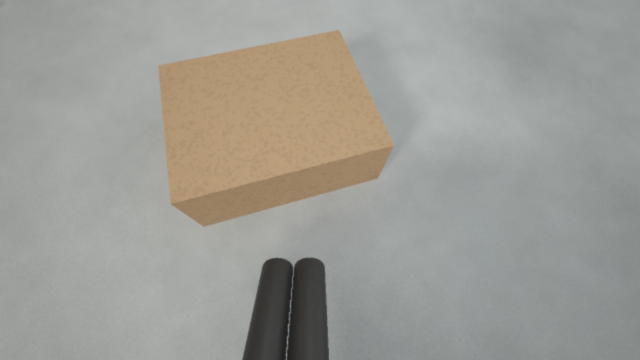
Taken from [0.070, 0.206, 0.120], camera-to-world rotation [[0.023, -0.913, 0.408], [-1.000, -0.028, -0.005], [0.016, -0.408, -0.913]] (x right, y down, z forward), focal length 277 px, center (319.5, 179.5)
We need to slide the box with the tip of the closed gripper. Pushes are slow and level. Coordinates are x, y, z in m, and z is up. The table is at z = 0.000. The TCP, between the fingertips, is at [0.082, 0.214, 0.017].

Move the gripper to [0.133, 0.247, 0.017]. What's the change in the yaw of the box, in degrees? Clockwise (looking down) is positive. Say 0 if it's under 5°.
30

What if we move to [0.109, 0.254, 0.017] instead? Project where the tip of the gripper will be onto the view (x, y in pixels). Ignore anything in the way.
[196, 192]

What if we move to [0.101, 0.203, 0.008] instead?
[325, 222]

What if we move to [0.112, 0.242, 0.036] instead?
[214, 164]
